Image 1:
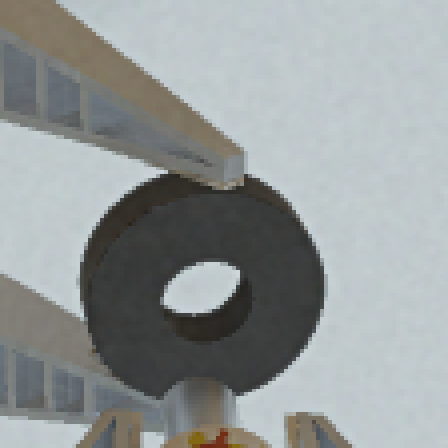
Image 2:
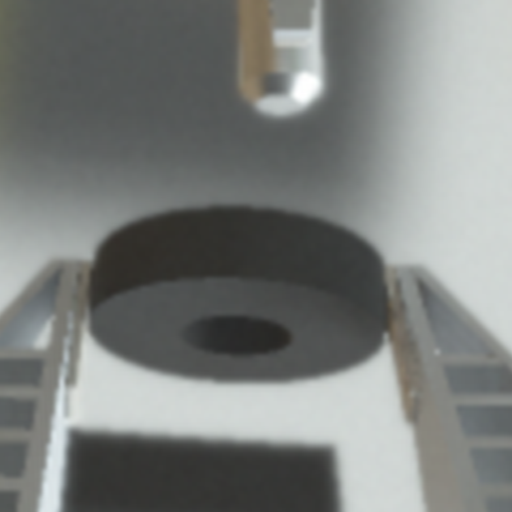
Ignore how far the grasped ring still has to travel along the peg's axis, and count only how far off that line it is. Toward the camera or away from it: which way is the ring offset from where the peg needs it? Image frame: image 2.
Away
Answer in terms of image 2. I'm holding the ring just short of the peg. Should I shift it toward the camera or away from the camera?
I should shift it toward the camera.
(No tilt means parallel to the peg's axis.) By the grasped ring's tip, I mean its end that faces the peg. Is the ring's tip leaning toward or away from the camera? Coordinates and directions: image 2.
It's leaning away from the camera.
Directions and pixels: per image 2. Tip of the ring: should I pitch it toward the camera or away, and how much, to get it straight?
Toward, 6°
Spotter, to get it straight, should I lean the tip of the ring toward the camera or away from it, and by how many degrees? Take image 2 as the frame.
Toward the camera, 6°
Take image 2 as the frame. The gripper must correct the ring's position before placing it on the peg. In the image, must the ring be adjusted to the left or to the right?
To the right
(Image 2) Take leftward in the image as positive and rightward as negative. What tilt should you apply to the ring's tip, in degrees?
2°
